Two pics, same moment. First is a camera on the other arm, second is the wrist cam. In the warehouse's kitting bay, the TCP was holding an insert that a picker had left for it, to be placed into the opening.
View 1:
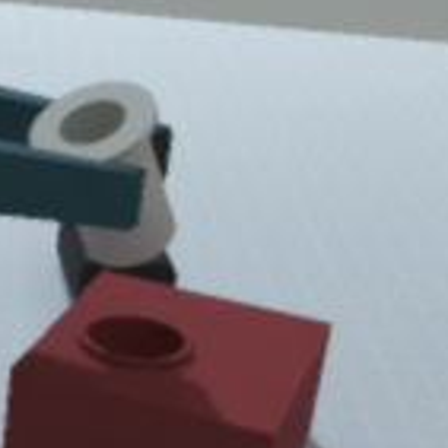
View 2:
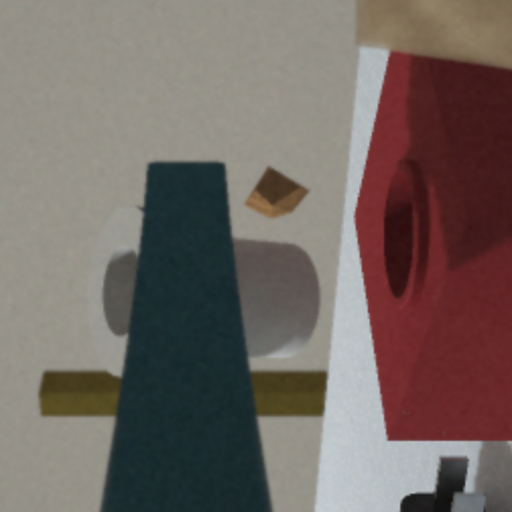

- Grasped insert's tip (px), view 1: (131, 235)
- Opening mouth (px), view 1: (135, 336)
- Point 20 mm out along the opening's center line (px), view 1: (147, 253)
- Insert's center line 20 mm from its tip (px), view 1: (108, 167)
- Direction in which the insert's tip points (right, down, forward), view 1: [0.31, 0.66, 0.69]
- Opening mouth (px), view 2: (397, 234)
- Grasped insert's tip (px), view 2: (284, 300)
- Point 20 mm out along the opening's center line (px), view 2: (284, 234)
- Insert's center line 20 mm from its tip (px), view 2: (188, 294)
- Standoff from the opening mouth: 19.5 mm
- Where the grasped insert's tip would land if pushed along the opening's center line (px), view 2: (392, 300)
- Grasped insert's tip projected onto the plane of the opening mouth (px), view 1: (121, 313)
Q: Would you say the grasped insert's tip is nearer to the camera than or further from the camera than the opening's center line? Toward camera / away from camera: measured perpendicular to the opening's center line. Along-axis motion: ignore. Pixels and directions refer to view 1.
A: Further
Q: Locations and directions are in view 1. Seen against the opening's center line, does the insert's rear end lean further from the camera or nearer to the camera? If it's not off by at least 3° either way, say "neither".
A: Nearer
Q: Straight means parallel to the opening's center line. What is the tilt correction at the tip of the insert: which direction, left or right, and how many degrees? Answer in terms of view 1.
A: Left, 21°
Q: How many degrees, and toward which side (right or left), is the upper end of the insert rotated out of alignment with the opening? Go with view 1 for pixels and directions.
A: 21° to the left
